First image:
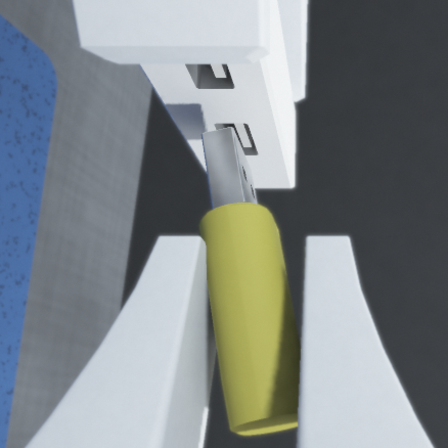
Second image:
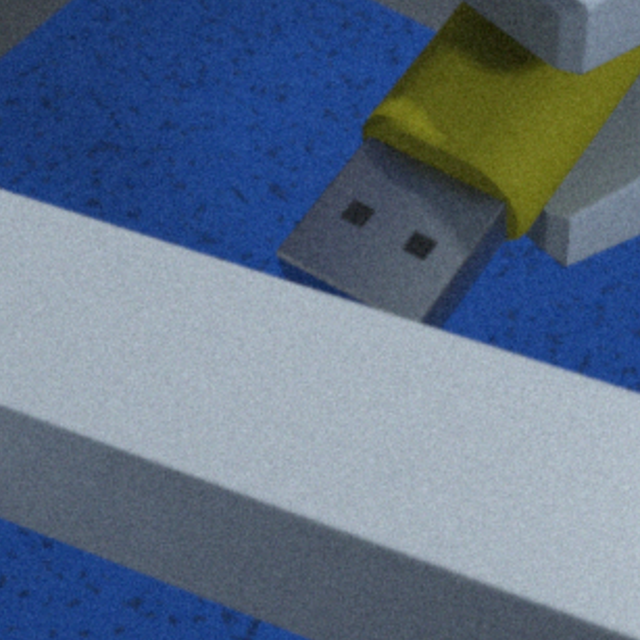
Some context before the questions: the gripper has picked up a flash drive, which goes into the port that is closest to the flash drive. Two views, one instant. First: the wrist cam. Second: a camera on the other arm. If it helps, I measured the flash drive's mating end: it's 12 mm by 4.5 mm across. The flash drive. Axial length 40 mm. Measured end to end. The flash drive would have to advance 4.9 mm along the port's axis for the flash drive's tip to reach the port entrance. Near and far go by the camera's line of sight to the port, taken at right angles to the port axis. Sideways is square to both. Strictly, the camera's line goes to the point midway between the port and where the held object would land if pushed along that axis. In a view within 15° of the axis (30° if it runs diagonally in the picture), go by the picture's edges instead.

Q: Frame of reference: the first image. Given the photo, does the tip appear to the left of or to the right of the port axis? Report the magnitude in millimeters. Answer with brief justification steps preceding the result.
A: Tip at [227, 152], port at [237, 140]
Gap along the axis ≈ 4.9 mm
Pushed straight in, it lands at [228, 120]
Its miss has a component of 9.6 px to the left
Scale that way ≈ 6.69 px/mm
Offset = 9.6 / 6.69 = 1.4 mm
So: 1.4 mm left
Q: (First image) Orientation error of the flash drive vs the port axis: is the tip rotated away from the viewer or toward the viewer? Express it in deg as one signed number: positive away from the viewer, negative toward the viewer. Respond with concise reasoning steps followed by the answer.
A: If it were straight, the flash drive would be seen about 68° from end-on
It's seen about 57° from end-on
Its rear end leans 68 - 57 = 11° toward the viewer, so its tip points away from the viewer
So: 11
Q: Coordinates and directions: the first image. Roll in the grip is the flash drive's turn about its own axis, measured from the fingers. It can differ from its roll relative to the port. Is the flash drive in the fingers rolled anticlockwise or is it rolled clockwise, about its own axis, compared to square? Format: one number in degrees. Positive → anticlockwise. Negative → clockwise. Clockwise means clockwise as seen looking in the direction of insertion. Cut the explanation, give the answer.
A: 4
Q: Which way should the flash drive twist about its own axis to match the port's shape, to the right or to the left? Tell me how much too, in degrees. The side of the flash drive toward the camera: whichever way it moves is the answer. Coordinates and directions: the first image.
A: 3° right
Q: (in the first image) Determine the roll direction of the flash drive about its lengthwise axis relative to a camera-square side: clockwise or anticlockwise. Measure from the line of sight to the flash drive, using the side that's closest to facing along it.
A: Anticlockwise
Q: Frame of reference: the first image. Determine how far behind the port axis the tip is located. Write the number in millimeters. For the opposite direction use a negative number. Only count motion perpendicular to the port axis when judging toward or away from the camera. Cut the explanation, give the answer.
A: -7.2
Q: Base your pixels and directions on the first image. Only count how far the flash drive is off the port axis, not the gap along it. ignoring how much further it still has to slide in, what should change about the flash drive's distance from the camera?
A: make it farther
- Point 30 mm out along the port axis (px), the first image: [232, 329]
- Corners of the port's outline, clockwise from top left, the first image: [213, 123], [247, 123], [258, 155], [228, 155]
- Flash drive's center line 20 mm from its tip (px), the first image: [248, 279]
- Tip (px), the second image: [347, 306]
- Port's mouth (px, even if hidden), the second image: [221, 322]
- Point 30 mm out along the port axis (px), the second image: [402, 74]
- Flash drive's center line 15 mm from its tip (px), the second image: [461, 156]
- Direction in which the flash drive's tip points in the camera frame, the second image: [-0.53, 0.79, -0.31]
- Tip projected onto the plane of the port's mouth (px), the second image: [315, 354]
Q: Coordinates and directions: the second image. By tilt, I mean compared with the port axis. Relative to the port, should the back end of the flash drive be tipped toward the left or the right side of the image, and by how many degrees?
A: Toward the left side, 3 degrees
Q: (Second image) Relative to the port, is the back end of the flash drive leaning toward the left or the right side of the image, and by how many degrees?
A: Toward the right side, 3 degrees
